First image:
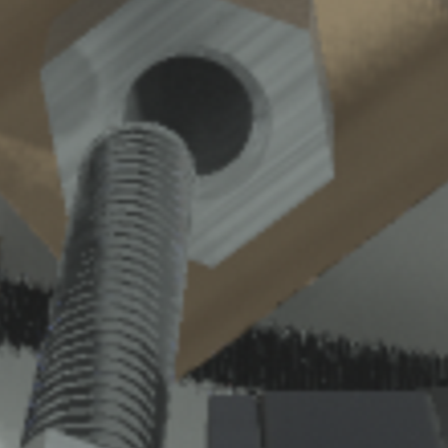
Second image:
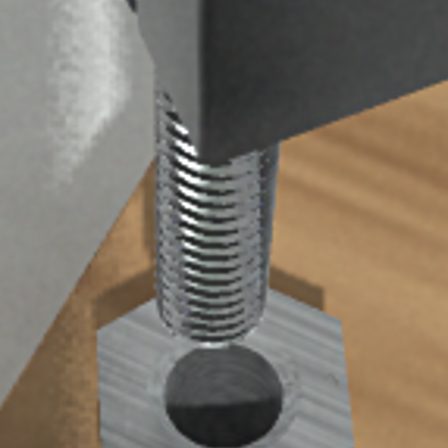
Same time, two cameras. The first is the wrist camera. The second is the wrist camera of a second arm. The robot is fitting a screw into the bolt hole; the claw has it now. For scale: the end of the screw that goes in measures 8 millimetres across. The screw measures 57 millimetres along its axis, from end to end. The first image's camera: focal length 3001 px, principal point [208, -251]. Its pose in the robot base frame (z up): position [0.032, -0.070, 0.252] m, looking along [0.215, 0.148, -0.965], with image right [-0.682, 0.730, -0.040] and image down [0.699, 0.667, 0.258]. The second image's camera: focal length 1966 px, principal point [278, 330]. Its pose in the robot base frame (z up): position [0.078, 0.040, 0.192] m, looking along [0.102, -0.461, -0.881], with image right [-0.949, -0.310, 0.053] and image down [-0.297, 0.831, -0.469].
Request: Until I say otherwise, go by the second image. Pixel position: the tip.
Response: [210, 303]
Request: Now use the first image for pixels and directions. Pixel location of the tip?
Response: [139, 174]
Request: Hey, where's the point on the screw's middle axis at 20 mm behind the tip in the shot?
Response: [116, 306]
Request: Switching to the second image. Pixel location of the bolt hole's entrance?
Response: [224, 388]
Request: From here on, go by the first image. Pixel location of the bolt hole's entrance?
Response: [187, 124]
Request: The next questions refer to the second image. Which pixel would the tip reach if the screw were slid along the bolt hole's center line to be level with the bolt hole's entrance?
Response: [208, 358]
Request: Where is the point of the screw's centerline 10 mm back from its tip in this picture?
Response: [214, 232]
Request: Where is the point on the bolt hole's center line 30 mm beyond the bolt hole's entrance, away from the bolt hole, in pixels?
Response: [237, 175]
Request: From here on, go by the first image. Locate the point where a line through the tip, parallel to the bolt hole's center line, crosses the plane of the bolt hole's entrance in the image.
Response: [147, 124]
